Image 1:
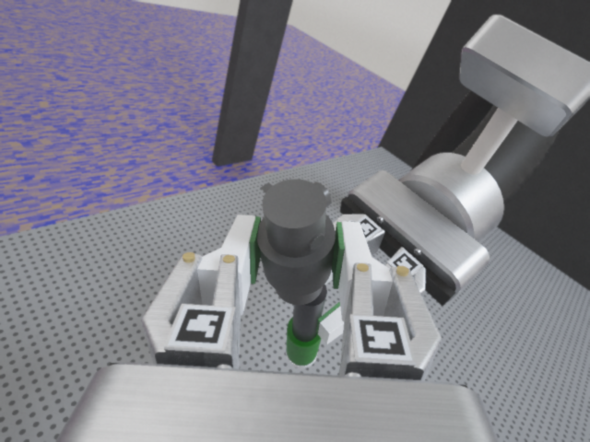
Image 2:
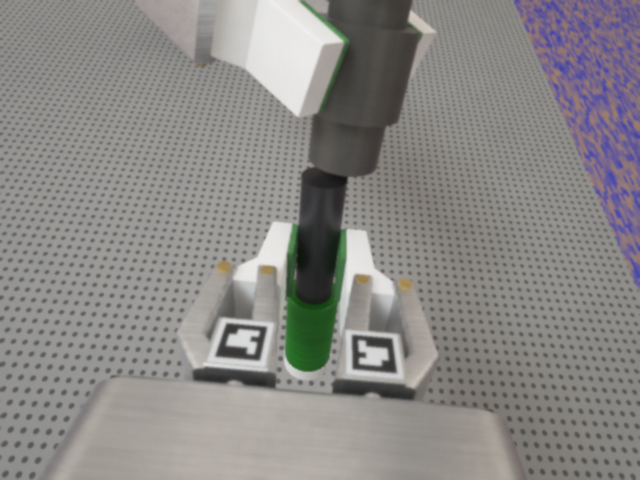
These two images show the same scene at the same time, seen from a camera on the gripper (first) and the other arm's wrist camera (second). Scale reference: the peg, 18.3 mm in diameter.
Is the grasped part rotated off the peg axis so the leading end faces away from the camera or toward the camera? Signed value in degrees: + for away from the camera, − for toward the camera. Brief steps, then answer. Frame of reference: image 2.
If it were straight, the grasped part would be seen about 65° from end-on
It's seen about 67° from end-on
Its rear end leans 67 - 65 = 2° away from the camera, so its leading end points toward the camera
So: -2
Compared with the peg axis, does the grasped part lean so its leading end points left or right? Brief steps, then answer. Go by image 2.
Leading end at [342, 161]
50 mm back along its center line: [368, 13]
If it were straight, that would be at [361, 12]
The difference has a component of 7.3 px right
At about 3.22 px/mm, that's 7.3 / 3.22 = 2.3 mm
Its rear end leans asin(2.3 / 50) = 3° that way, so its leading end points left
So: left
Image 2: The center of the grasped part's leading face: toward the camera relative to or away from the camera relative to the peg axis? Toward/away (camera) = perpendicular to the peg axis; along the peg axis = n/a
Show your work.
Image 2: leading end at [342, 161], peg at [324, 177]
Image 1: leading end at [298, 282], peg at [310, 290]
Let g be the gap along the axis, d the offset away from image 2's camera, and s the offset to the right in image 2
s ≈ 6.2 mm
In image 2 it looks 6.6 mm out along the axis: 0.88 g + 0.47 d - 0.01 s = 6.6
In image 1 it looks 3.4 mm out along the axis: 0.43 g - 0.66 d + 0.62 s = 3.4
Solving: g = 5.3 mm, d = 4.2 mm
So: away
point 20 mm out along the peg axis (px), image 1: [313, 273]
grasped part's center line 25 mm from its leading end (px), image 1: [297, 259]
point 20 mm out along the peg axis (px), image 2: [329, 126]
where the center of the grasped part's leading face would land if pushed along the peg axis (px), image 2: [340, 173]
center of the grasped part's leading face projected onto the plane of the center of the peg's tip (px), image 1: [298, 286]
